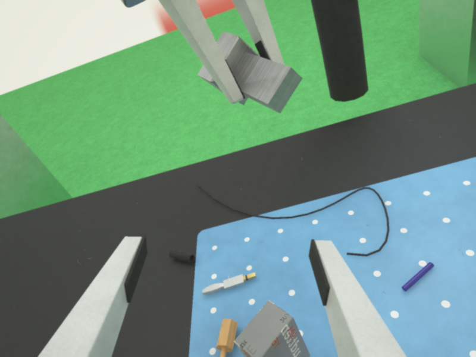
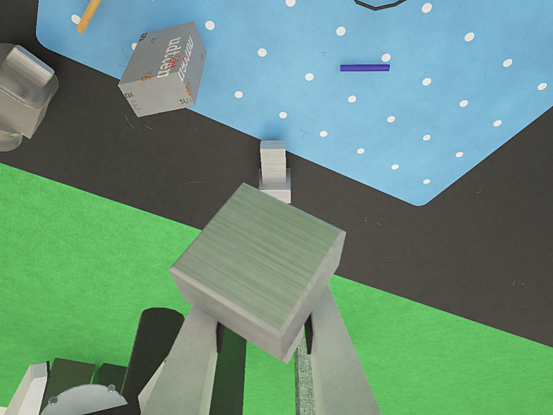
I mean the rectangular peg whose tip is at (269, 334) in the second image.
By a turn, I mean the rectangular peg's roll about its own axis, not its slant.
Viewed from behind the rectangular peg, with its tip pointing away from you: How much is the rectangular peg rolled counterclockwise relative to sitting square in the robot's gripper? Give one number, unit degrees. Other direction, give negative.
-32

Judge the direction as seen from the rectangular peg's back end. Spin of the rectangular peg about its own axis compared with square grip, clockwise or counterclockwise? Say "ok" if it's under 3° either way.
Clockwise

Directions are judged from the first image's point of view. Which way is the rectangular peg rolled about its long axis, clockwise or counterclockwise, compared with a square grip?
Counterclockwise

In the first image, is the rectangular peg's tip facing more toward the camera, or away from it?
Toward

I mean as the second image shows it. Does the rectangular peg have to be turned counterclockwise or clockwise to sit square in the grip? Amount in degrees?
32° counterclockwise
